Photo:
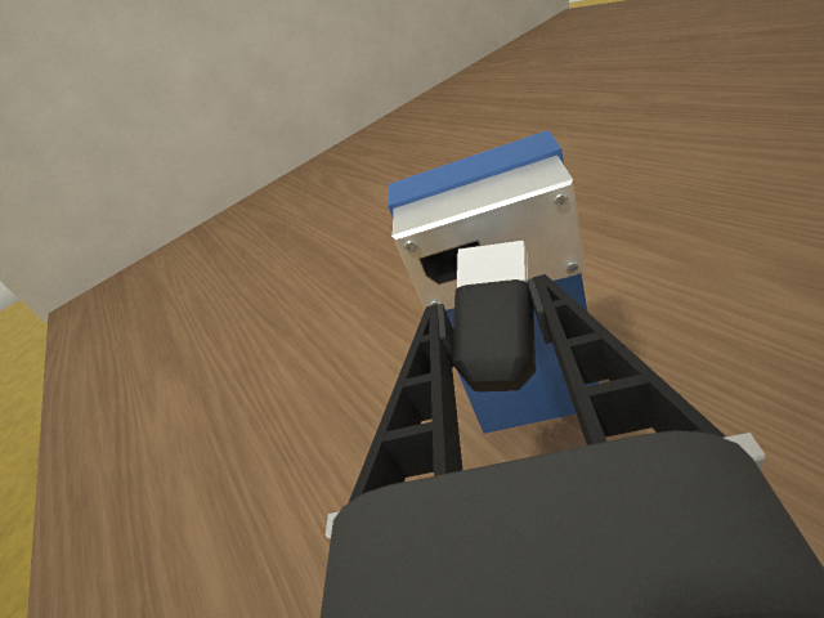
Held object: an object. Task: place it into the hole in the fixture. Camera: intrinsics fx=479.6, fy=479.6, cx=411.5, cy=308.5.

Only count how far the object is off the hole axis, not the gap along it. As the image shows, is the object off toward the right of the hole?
Yes

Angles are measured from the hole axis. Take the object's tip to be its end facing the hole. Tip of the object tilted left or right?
Right

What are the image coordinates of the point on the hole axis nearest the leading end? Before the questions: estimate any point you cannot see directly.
(455, 281)

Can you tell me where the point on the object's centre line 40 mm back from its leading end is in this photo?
(494, 361)

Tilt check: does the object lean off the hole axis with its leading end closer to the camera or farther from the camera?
closer

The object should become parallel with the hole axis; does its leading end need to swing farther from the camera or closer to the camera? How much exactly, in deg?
farther, 23.6°

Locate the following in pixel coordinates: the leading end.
(494, 255)

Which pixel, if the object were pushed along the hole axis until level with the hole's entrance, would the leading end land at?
(489, 238)

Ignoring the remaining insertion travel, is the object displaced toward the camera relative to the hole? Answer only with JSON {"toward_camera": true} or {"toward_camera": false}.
{"toward_camera": true}

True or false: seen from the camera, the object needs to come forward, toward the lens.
False

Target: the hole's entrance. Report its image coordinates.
(453, 264)

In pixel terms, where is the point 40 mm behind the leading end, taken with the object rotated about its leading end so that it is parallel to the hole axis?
(513, 329)

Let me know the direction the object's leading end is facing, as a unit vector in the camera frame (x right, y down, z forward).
[0.07, -0.90, 0.44]
